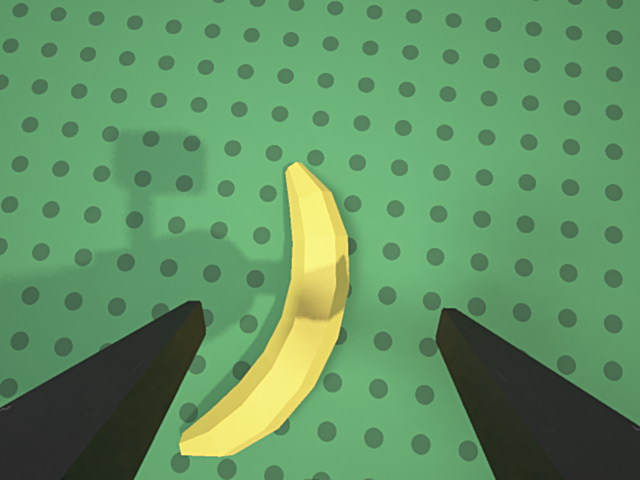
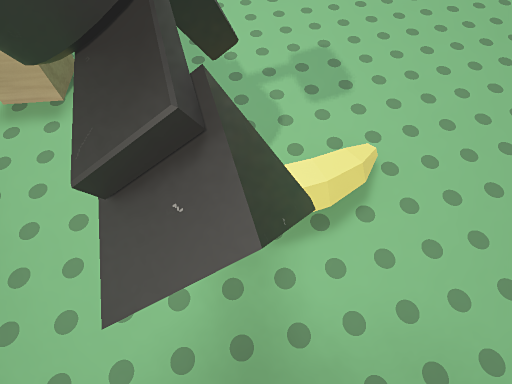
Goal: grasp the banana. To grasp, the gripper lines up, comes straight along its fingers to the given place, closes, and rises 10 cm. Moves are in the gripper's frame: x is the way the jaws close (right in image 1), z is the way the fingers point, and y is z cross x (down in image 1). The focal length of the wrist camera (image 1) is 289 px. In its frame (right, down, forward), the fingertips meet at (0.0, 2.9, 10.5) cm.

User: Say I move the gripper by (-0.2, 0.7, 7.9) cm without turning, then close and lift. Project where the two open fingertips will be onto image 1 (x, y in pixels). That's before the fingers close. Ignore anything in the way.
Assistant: (252, 245) and (388, 249)

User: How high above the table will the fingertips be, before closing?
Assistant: 0.9 cm

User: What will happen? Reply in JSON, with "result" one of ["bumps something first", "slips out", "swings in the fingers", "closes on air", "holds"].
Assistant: {"result": "holds"}

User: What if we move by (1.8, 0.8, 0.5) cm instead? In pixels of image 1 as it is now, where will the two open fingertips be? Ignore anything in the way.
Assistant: (259, 326) and (477, 332)

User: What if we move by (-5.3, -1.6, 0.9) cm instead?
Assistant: (66, 263) and (293, 269)

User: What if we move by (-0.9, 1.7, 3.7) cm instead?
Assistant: (219, 297) and (387, 302)

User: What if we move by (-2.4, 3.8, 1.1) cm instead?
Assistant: (170, 368) and (359, 374)

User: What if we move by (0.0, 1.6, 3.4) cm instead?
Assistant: (235, 298) and (407, 303)

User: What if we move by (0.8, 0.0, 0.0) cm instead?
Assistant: (225, 317) and (460, 324)

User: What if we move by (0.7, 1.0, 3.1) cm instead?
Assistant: (246, 291) and (425, 296)

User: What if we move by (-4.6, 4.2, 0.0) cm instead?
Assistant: (108, 393) and (309, 400)
